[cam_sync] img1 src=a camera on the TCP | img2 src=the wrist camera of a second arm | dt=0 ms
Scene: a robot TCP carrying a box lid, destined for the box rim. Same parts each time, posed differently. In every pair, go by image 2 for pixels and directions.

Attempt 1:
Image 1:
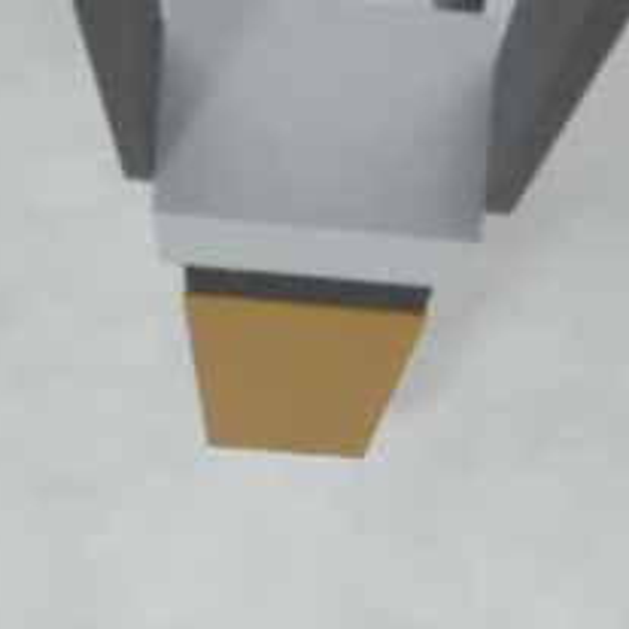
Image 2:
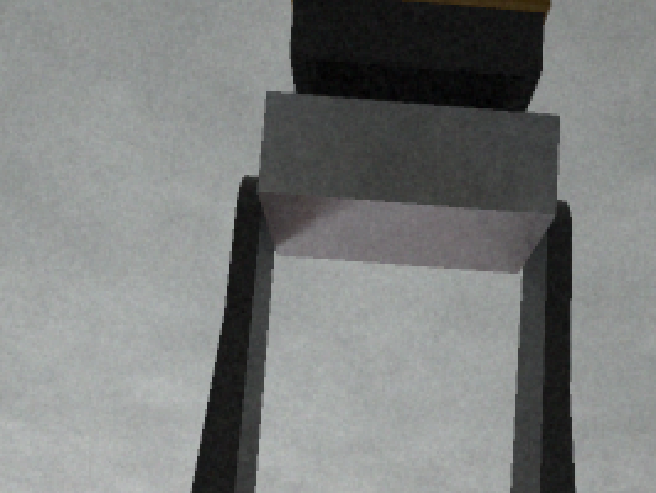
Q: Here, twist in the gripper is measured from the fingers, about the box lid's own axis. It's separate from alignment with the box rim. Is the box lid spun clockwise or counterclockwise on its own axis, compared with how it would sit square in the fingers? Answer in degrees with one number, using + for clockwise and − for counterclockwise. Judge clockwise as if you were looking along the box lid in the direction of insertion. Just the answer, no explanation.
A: 0
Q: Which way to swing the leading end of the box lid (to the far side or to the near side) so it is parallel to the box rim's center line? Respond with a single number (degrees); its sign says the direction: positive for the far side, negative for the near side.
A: 0
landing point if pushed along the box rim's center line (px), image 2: [411, 102]

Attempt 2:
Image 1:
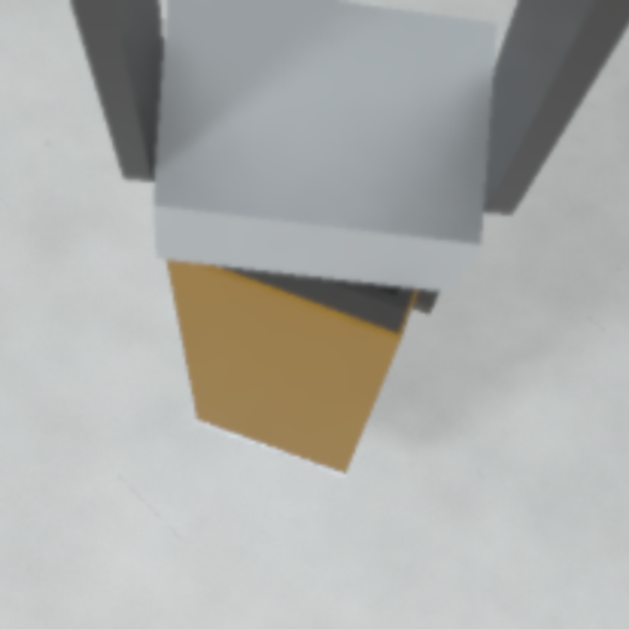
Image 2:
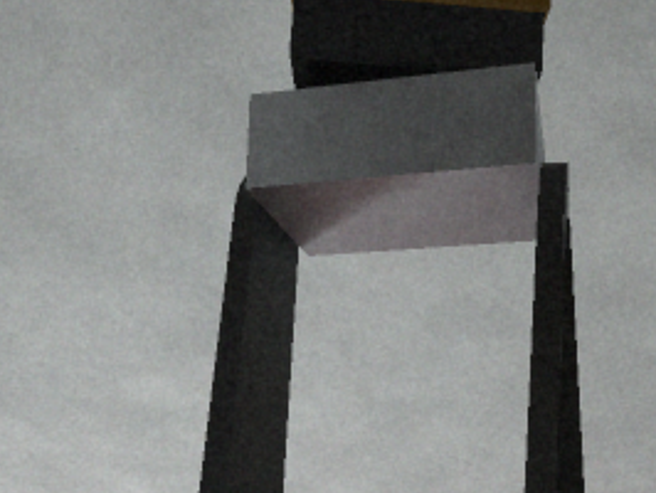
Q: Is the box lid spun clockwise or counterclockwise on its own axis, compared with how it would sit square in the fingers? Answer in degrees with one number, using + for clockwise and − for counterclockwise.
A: 0
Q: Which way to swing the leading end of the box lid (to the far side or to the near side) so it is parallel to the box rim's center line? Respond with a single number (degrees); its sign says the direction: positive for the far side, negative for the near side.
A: -2
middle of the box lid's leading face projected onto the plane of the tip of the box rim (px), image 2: [409, 103]

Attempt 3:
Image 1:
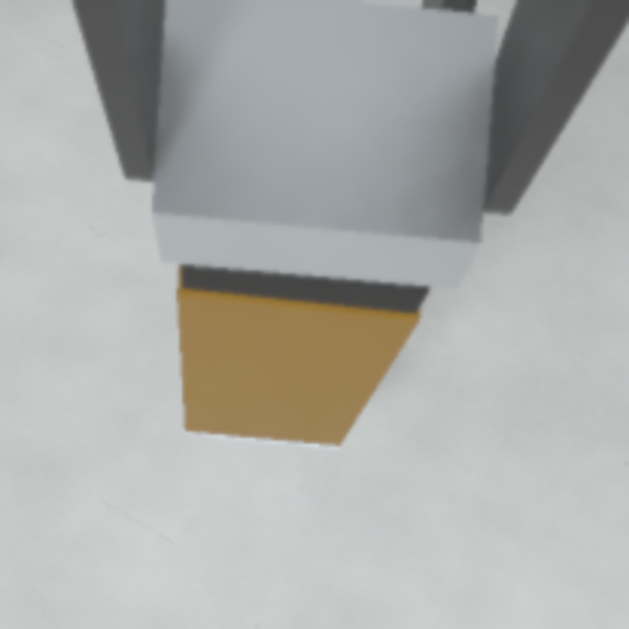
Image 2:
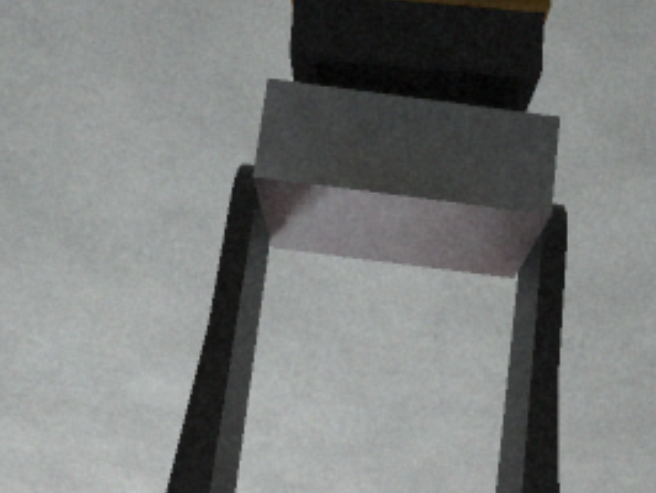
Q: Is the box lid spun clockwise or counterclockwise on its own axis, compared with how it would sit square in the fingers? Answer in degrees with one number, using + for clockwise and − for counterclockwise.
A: 0
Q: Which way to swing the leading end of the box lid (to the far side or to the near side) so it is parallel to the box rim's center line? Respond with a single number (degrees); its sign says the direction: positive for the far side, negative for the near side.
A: -2
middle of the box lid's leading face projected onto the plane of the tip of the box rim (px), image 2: [411, 102]
